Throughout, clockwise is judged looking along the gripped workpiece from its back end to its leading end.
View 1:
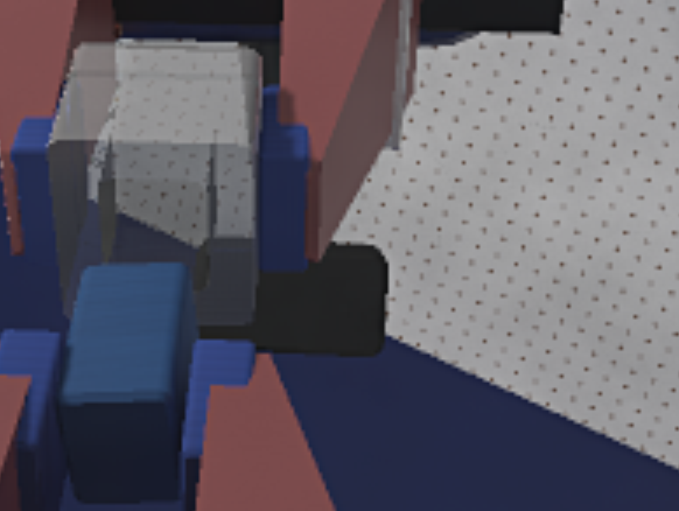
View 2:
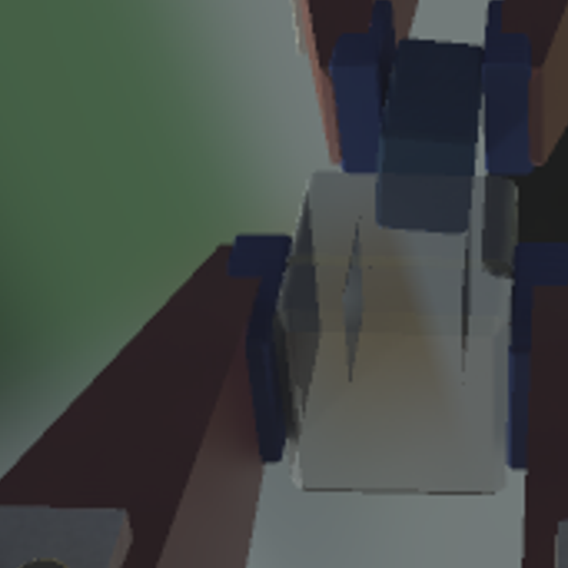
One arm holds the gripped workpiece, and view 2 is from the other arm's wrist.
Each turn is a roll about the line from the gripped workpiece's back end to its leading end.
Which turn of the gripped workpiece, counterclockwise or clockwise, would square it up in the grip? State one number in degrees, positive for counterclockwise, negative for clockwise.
-7
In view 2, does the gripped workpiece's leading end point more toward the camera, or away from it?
toward
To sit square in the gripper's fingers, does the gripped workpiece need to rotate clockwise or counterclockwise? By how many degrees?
7 degrees clockwise
